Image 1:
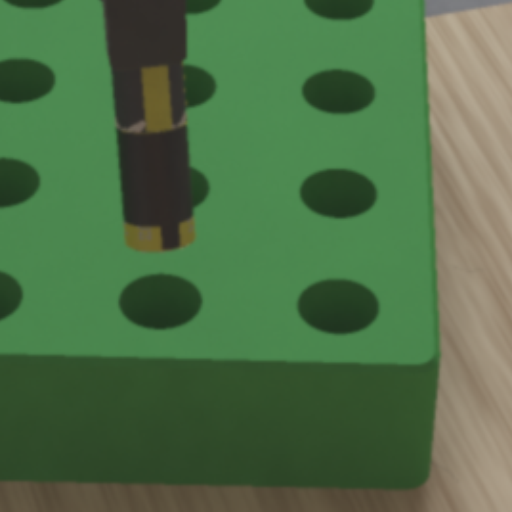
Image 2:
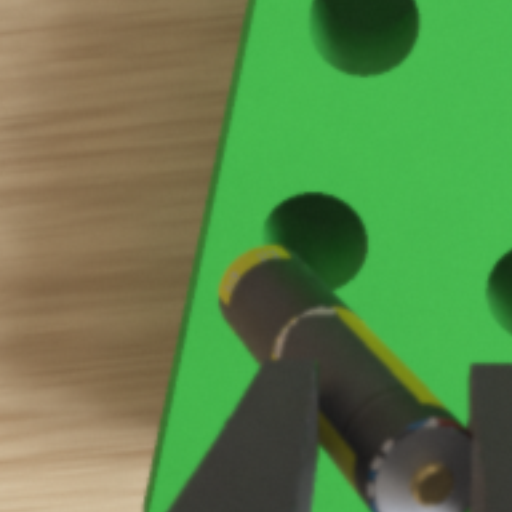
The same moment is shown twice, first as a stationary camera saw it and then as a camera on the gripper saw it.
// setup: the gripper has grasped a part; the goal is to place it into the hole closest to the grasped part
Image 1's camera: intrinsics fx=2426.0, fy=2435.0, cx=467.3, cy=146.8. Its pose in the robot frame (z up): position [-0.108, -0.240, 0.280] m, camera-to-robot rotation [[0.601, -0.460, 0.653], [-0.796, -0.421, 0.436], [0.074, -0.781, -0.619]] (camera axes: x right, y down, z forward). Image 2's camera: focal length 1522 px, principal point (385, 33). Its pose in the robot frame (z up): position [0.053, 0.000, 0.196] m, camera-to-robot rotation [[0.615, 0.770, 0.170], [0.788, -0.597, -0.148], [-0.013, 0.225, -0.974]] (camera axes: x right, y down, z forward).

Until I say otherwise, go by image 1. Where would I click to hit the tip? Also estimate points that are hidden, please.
(160, 242)
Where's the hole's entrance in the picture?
(160, 301)
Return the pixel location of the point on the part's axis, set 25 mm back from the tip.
(148, 79)
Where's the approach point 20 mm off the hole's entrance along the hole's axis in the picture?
(159, 201)
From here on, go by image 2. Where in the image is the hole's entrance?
(314, 243)
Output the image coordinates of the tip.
(263, 290)
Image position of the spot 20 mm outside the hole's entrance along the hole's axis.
(303, 311)
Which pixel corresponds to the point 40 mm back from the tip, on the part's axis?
(409, 458)
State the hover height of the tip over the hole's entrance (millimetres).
15.9 mm
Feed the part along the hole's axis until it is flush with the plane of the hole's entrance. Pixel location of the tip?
(276, 237)
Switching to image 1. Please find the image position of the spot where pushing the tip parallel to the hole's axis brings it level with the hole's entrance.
(161, 321)
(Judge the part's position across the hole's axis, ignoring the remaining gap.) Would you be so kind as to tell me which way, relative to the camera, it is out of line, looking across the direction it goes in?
Toward the camera
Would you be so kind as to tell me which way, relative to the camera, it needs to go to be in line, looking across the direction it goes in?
Away from the camera
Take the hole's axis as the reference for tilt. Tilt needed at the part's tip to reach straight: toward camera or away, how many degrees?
Away, 23°
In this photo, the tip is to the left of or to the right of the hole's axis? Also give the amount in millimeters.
right, 0.1 mm
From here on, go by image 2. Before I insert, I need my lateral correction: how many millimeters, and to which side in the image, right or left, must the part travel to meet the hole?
4.5 mm, right
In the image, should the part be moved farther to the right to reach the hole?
Yes
